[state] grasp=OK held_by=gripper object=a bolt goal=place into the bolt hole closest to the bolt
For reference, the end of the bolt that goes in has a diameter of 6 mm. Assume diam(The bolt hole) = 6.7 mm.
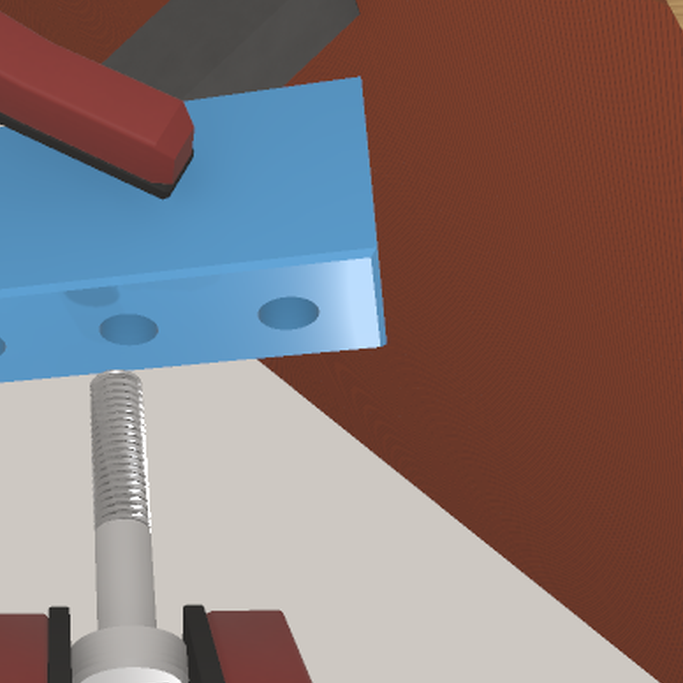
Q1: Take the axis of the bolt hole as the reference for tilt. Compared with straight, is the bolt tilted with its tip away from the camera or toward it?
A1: It's tilted with its tip away from the camera.
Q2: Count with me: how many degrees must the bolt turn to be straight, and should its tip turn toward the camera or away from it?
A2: 7 degrees, toward the camera.
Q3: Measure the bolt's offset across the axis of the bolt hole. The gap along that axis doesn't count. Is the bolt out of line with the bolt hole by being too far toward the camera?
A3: No
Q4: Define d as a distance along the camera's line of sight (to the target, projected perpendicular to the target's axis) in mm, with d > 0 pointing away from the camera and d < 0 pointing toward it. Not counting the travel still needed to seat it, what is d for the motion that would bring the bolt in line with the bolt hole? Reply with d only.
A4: -2
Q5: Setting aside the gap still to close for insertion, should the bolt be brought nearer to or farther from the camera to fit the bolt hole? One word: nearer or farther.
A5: nearer
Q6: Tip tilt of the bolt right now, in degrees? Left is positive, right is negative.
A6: +3°
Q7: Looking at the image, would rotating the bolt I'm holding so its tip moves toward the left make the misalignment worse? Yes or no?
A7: Yes
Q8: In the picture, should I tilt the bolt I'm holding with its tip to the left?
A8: No
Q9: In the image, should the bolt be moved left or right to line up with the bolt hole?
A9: Right
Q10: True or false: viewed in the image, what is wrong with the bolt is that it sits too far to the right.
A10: False
